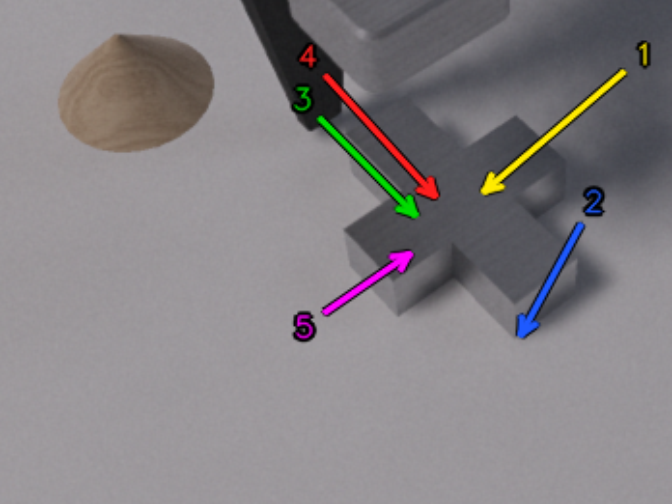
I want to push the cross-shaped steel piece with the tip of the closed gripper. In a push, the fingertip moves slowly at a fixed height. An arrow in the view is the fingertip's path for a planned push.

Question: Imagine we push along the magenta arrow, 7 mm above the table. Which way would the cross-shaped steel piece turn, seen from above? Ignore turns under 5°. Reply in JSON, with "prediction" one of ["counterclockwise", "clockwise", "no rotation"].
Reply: {"prediction": "no rotation"}
